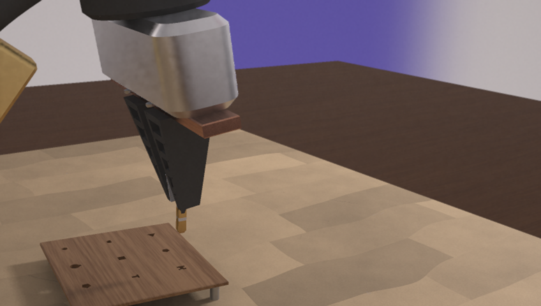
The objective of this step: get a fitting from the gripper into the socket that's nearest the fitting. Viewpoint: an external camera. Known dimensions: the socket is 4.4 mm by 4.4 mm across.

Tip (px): [180, 232]
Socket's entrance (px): [181, 267]
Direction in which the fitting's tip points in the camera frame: [-0.06, 0.95, 0.31]
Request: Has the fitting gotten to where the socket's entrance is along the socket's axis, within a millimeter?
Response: No
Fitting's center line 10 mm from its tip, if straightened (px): [180, 214]
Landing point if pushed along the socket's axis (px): [180, 268]
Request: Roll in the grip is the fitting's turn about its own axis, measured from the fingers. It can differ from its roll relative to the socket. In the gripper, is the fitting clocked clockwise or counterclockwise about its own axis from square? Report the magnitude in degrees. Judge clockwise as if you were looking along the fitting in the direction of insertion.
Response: Can't tell exactly from this view: probably between 38° clockwise and 21° counterclockwise. A closer look or another angle would help.
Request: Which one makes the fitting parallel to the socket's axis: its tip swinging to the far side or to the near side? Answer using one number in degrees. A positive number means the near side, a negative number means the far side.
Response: +2
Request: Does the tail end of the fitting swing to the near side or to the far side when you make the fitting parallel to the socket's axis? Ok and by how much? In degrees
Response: Far side, 2°
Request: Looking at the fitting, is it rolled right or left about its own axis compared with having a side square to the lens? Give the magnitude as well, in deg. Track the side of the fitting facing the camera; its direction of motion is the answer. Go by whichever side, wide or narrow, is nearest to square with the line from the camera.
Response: Unclear from this view: somewhere between 14° right and 73° right. I'd look again from closer, or from another side.
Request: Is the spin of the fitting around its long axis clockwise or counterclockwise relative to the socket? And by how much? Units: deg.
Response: Unclear from this view: probably between 10° clockwise and 50° counterclockwise. I'd look again from closer, or from another side.
